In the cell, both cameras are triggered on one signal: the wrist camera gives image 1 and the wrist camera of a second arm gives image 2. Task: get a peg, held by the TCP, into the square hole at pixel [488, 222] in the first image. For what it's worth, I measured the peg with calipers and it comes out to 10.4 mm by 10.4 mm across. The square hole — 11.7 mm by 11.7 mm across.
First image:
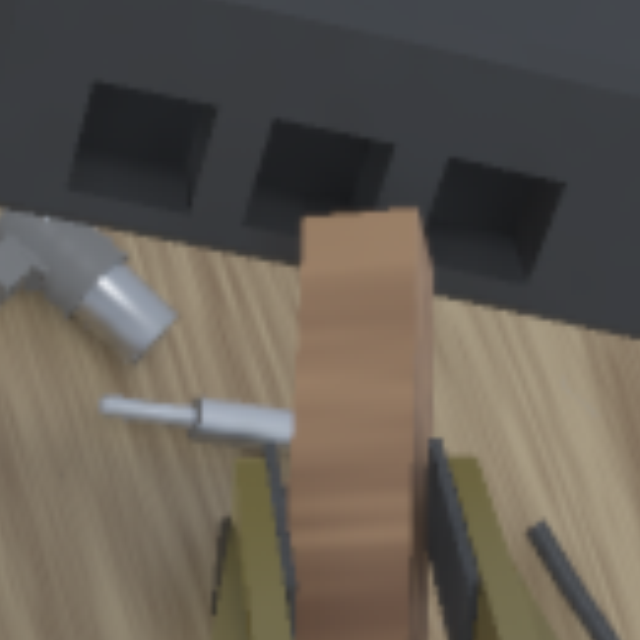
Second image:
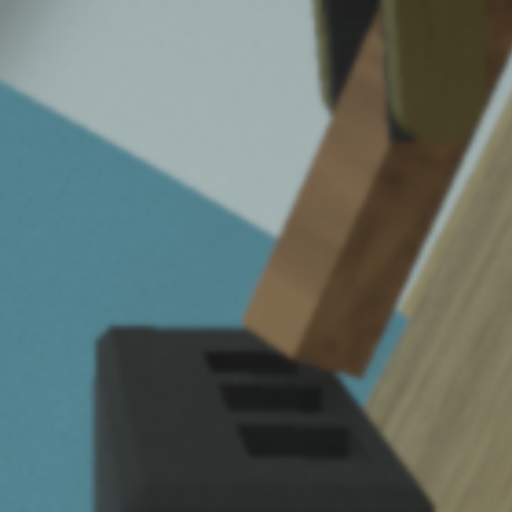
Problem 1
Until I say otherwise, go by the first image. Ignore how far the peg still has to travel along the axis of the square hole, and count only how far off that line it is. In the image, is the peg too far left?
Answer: Yes

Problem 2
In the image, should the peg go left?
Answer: No

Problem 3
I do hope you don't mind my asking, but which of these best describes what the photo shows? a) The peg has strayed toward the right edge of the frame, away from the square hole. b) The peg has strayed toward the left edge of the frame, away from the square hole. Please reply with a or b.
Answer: b

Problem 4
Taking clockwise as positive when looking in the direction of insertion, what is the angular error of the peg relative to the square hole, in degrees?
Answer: -27°

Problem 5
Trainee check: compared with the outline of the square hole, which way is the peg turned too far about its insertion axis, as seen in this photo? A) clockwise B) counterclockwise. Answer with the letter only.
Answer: B

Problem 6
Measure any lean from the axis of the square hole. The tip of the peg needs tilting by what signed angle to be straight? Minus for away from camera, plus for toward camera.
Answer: -19°

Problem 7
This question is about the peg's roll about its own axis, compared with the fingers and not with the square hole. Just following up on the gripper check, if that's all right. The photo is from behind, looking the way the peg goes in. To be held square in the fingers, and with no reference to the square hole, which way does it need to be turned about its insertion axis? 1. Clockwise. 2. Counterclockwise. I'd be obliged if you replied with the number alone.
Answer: 1

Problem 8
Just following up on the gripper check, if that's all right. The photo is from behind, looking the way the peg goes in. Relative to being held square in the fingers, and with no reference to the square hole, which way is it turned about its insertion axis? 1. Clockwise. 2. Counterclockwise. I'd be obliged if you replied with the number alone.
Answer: 2

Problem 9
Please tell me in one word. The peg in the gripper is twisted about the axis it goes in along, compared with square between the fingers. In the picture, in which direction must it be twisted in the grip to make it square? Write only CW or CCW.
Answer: CW

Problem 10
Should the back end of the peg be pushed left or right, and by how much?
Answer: Right, 11°
